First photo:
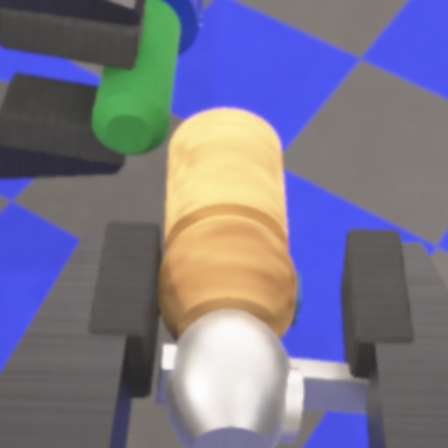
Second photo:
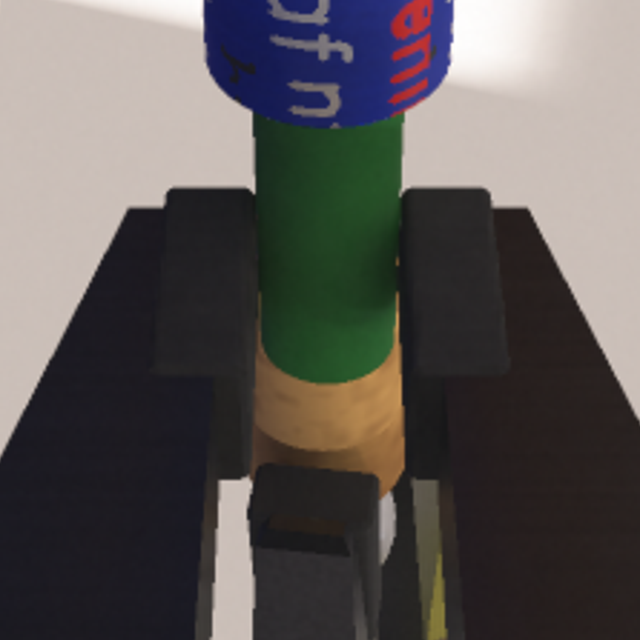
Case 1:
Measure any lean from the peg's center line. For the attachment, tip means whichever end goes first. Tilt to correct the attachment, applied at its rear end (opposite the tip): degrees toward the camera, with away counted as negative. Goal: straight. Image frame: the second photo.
3°
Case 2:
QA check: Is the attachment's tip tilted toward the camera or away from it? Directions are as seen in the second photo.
The tip is tilted 3° toward the camera.
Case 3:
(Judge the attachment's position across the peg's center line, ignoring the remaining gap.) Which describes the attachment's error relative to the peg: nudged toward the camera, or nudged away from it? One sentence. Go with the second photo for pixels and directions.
It's nudged away from the camera.
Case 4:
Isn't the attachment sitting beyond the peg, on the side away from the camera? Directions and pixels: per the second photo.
Yes
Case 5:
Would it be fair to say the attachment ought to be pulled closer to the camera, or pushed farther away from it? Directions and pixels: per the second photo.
pulled
